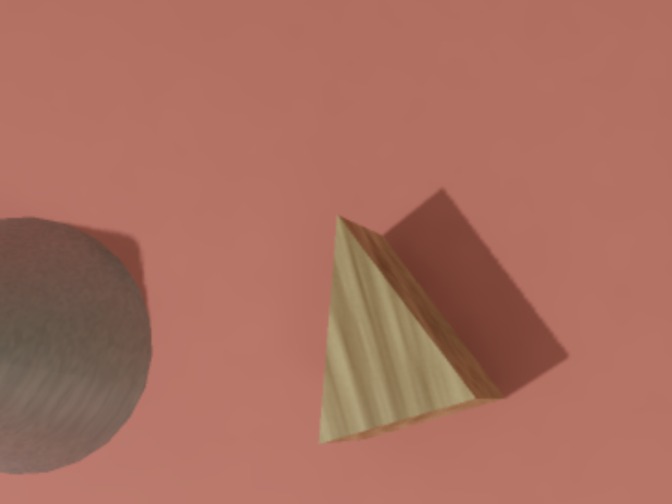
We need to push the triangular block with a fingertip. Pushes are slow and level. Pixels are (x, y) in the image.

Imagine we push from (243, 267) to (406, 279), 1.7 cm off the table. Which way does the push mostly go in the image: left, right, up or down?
right

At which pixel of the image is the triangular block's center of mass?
(398, 355)

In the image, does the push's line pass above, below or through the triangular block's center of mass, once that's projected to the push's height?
Above it

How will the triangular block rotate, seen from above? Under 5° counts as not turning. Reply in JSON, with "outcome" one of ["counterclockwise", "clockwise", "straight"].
{"outcome": "clockwise"}
